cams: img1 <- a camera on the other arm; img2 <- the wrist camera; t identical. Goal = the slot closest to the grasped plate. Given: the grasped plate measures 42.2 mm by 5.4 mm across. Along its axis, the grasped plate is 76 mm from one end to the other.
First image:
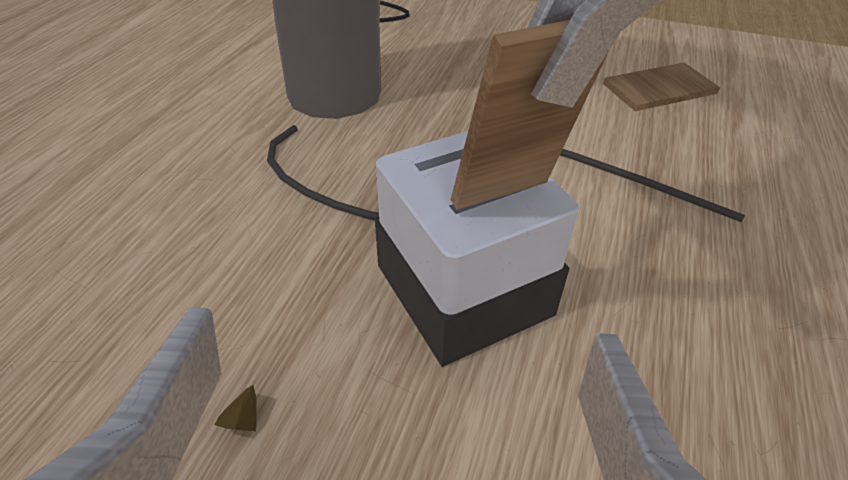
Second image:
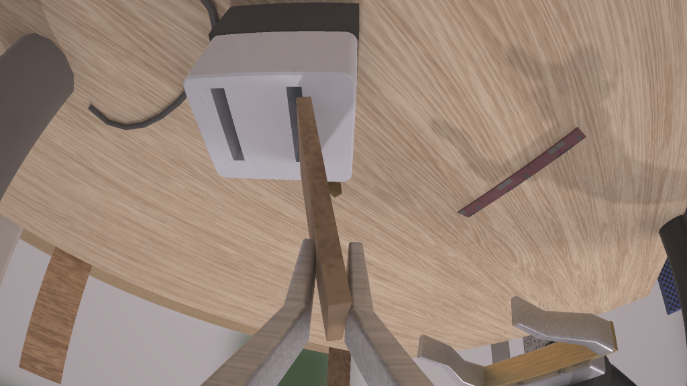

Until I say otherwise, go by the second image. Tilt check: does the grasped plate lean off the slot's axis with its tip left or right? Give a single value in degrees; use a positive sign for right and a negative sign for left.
-12

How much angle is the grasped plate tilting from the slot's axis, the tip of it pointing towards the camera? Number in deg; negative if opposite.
-3

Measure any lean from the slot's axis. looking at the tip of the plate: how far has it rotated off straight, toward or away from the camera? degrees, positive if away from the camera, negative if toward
+3°

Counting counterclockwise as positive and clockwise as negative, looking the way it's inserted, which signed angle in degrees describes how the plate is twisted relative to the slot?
-2°

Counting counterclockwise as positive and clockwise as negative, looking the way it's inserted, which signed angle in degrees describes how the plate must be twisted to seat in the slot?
2°
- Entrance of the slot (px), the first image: x=496, y=194
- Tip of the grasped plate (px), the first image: x=499, y=191
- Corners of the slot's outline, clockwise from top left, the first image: x=448, y=205, x=534, y=175, x=543, y=183, x=455, y=214
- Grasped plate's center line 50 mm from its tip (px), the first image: x=534, y=96
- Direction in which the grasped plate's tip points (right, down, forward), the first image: [-0.12, 0.55, 0.82]
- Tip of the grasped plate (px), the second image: x=304, y=138
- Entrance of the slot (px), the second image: x=298, y=128
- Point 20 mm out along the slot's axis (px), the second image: x=291, y=164
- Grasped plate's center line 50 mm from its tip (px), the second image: x=322, y=247
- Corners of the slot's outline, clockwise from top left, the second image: x=286, y=86, x=301, y=86, x=308, y=162, x=295, y=161
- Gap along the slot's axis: 4.6 mm
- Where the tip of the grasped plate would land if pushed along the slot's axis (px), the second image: x=306, y=130
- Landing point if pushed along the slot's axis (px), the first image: x=498, y=199

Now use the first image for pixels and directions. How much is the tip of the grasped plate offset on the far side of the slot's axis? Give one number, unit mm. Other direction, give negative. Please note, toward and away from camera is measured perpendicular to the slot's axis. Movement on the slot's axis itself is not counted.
-3.4

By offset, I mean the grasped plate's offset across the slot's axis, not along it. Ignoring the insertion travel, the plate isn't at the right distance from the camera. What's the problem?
It's too close to the camera.

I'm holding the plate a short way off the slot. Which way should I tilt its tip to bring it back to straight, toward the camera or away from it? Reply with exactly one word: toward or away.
toward
